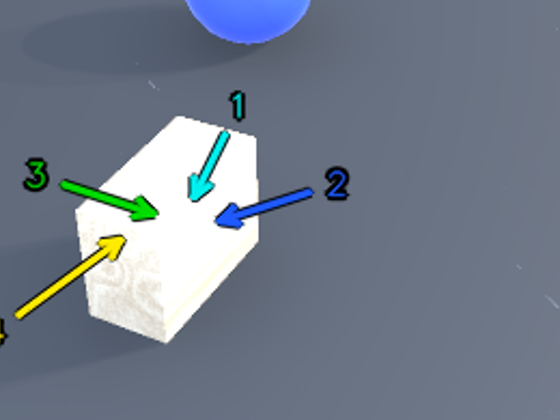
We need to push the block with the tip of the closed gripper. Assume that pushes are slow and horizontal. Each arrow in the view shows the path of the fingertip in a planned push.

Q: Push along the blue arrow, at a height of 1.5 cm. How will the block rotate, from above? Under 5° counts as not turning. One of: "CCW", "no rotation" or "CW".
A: CCW
